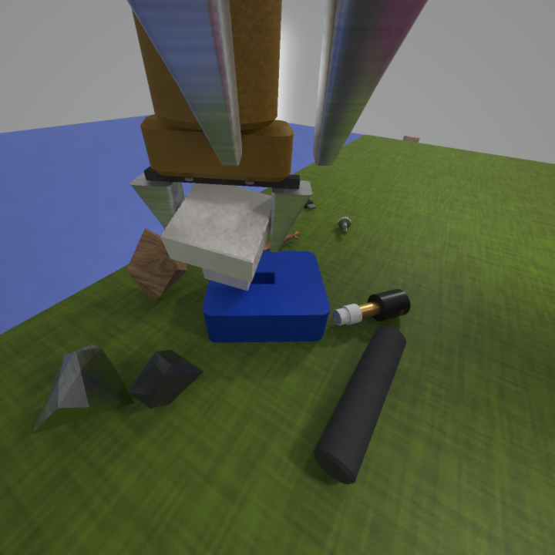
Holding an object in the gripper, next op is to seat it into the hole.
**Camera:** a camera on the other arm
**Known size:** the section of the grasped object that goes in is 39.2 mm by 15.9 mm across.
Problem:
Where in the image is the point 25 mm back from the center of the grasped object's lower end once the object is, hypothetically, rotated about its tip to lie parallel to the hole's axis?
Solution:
x=227, y=254
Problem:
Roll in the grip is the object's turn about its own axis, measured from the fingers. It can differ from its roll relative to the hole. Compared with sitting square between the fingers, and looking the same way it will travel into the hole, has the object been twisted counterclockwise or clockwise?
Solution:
clockwise
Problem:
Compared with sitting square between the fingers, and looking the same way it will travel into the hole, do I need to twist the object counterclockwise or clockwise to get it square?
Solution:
counterclockwise
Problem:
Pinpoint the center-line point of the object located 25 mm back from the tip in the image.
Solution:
x=228, y=262
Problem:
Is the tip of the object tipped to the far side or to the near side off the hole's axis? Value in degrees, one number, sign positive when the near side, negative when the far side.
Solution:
-21
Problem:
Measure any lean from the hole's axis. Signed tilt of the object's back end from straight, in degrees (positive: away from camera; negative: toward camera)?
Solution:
-21°
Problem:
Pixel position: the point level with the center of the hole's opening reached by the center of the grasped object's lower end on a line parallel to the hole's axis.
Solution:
x=230, y=284
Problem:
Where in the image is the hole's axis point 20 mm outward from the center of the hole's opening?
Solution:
x=253, y=260
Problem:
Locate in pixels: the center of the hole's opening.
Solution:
x=253, y=277
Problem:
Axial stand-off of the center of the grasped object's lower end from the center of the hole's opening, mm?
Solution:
8 mm
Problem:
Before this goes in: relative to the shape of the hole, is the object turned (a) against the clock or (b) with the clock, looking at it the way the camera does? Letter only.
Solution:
b
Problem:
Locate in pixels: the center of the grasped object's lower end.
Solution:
x=229, y=277
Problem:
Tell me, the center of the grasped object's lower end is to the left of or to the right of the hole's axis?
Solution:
Left
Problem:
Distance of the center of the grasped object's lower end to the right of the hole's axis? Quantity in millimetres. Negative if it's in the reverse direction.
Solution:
-22
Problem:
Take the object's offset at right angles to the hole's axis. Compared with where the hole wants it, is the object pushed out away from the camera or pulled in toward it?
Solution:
Pulled in
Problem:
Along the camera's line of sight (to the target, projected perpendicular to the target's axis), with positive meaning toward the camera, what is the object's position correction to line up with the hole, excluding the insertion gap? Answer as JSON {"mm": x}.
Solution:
{"mm": -8}
